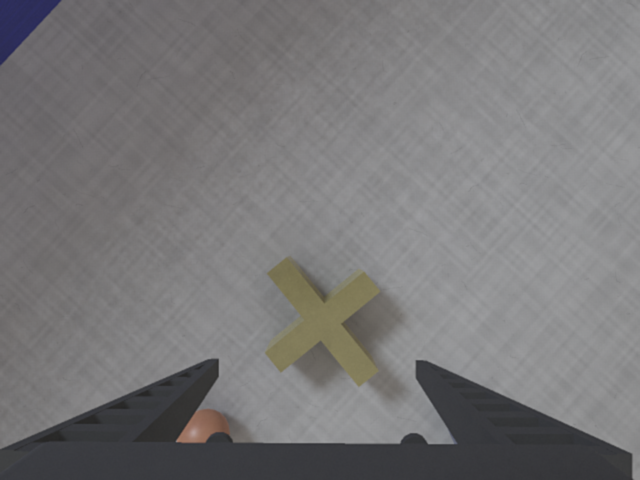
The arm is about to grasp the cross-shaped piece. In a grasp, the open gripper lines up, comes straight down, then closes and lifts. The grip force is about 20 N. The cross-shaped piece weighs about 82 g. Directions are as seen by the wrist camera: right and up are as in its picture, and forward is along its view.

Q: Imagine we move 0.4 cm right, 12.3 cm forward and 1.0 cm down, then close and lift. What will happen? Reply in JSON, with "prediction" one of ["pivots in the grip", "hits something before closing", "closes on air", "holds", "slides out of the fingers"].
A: {"prediction": "holds"}
